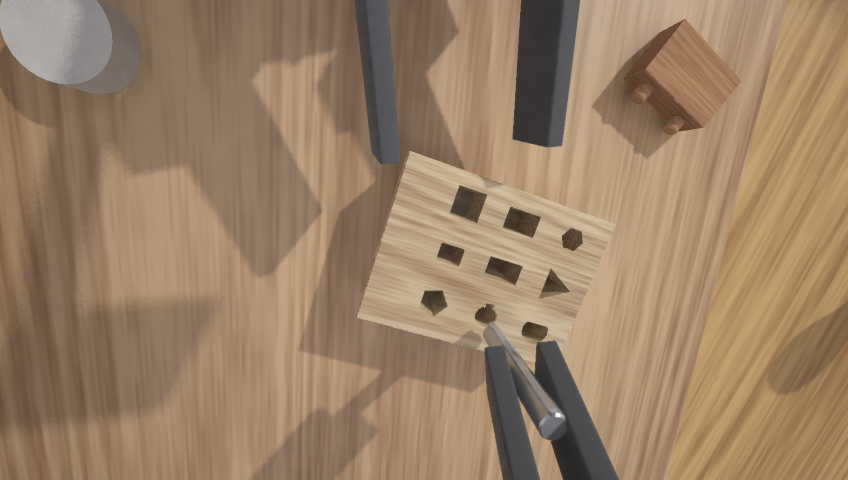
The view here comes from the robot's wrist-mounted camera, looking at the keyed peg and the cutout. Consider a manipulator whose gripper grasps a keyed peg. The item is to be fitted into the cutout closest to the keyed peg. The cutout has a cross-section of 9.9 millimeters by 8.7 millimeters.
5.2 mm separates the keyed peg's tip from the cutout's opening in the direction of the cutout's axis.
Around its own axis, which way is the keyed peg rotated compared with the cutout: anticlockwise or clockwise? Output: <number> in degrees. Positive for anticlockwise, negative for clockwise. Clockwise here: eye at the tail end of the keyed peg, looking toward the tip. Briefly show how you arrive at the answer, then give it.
Across its tip, its midline runs from (484, 334) to (500, 331)
Matched to the cutout, that would run from (484, 331) to (499, 335)
So it's rolled about 26° anticlockwise
Final answer: 26
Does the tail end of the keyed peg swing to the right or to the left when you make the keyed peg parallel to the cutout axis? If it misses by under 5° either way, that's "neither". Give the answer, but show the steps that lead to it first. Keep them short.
Tip at (492, 333)
30 mm back along its center line: (522, 379)
If it were straight, that would be at (522, 379)
The difference has a component of 0.1 px to the left
At about 3.21 px/mm, that's 0.1 / 3.21 = 0.0 mm
Its tail end leans asin(0.0 / 30) = 0° that way
Final answer: neither
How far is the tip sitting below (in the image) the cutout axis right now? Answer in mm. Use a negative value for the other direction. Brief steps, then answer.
Tip at (492, 333), cutout at (485, 317)
Gap along the axis ≈ 5.2 mm
Pushed straight in, it lands at (488, 327)
Its miss has a component of 10.2 px toward the bottom of the picture
Scale that way ≈ 2.31 px/mm
Offset = 10.2 / 2.31 = 4.4 mm
Final answer: 4.4
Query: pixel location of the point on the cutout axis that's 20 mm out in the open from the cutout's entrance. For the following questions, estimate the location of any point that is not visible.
(502, 341)
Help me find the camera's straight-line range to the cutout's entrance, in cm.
13.7 cm
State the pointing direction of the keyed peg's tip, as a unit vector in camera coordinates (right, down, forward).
[-0.10, -0.19, 0.98]
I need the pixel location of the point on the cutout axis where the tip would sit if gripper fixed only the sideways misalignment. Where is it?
(489, 322)
